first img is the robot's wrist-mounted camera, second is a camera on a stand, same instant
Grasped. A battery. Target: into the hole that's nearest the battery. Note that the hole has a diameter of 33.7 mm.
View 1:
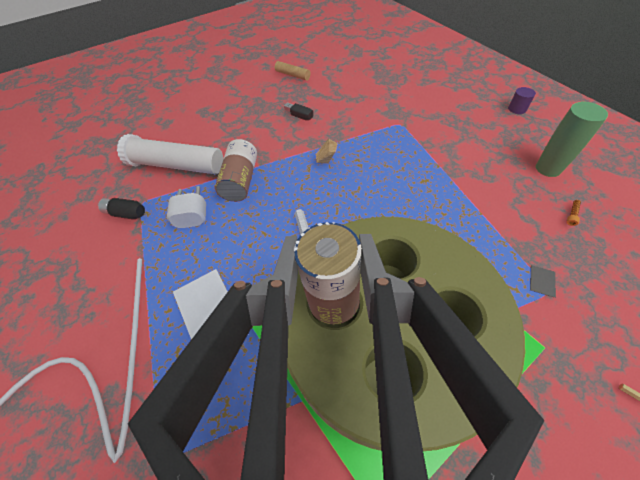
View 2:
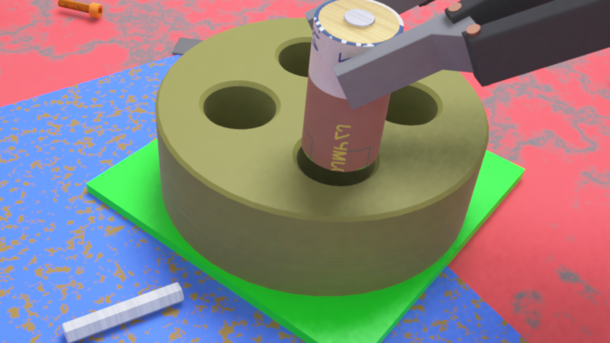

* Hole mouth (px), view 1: [334, 302]
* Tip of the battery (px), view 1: [333, 299]
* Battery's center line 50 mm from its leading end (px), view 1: [328, 260]
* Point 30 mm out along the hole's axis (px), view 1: [333, 281]
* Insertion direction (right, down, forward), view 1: [0.06, 0.56, 0.82]
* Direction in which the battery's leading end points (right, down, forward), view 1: [0.09, 0.56, 0.82]
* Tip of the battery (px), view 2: [340, 145]
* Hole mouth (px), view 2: [336, 156]
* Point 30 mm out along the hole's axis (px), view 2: [343, 99]
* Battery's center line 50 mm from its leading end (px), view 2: [355, 45]
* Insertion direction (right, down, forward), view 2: [-0.07, 0.74, 0.66]
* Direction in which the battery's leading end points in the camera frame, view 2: [-0.08, 0.73, 0.68]
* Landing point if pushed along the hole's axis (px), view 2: [338, 156]
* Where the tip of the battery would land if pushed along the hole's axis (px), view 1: [333, 303]
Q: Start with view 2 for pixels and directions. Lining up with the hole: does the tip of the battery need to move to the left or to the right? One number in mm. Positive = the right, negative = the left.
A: -1
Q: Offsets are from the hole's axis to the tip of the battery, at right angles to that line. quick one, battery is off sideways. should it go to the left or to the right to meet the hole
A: to the left
